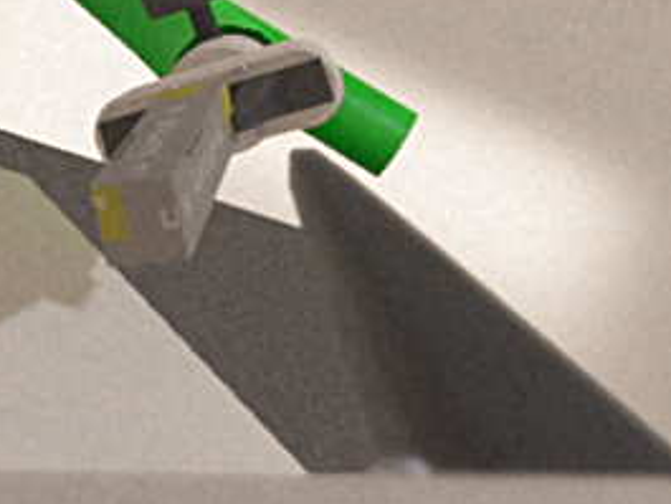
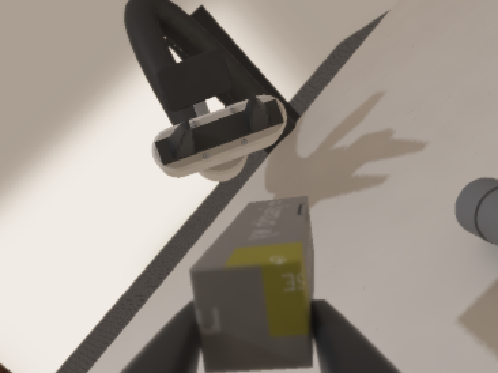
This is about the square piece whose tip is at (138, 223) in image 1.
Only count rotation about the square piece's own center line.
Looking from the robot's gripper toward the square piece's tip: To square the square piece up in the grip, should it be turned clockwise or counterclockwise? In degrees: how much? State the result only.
7 degrees clockwise
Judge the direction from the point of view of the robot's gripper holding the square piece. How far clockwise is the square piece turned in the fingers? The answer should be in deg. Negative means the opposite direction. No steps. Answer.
-7
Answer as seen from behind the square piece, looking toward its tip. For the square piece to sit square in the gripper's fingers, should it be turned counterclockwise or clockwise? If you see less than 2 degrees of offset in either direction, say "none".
Clockwise
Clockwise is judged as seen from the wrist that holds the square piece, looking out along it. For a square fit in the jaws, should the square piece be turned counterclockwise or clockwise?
Clockwise
